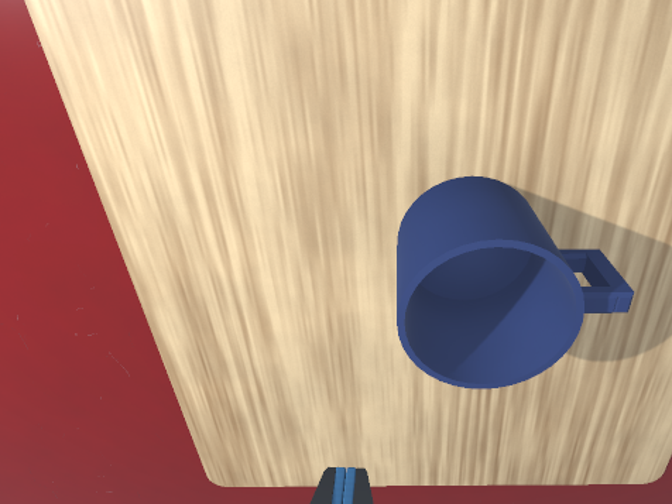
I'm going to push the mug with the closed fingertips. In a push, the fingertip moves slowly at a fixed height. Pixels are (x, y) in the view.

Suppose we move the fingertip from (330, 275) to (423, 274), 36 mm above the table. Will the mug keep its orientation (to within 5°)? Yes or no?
Yes
